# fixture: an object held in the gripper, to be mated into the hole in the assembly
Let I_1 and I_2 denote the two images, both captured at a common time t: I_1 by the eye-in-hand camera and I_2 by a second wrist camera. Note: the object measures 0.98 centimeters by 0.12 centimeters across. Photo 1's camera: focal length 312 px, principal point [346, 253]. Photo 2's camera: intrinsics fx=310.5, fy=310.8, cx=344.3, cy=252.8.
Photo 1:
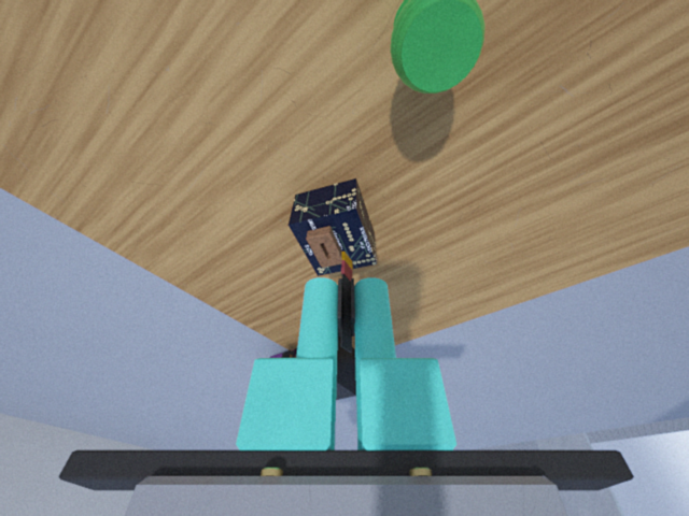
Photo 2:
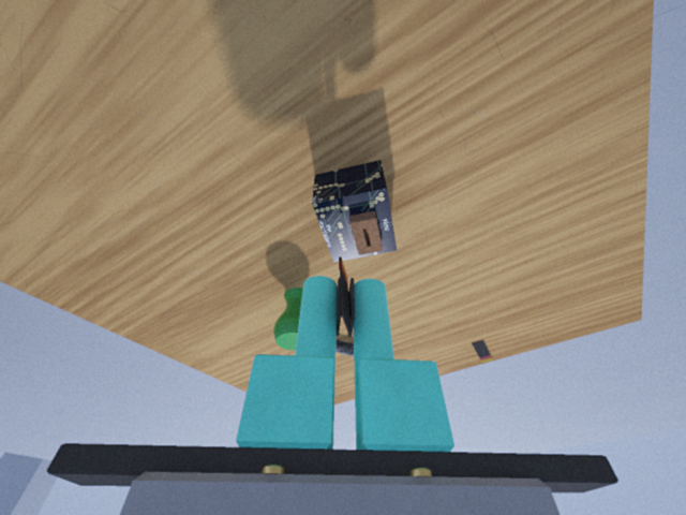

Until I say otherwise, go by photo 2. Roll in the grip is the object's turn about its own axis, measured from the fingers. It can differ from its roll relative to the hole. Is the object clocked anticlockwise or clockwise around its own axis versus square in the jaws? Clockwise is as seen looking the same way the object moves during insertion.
Anticlockwise
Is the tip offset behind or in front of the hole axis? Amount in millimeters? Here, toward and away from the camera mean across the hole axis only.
6 mm behind
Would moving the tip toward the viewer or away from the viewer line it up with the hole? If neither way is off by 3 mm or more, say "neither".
Toward
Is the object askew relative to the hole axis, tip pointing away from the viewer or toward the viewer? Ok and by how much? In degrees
15° away
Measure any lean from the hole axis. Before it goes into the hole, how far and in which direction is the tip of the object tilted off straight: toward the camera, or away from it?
15° away from the camera
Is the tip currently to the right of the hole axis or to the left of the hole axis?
Left
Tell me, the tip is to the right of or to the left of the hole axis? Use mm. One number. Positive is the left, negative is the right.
11
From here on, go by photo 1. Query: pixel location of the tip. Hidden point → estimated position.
[347, 257]
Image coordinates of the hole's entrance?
[325, 251]
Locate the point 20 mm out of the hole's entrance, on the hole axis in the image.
[322, 285]
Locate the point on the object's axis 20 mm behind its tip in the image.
[346, 302]
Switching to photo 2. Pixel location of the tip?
[343, 266]
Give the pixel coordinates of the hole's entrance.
[367, 238]
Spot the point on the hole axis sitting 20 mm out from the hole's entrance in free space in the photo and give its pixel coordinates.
[370, 271]
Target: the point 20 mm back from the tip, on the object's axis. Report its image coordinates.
[344, 293]
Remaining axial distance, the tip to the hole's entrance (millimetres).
11 mm
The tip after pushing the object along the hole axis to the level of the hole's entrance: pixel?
[342, 249]
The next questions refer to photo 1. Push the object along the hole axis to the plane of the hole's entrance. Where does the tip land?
[347, 240]
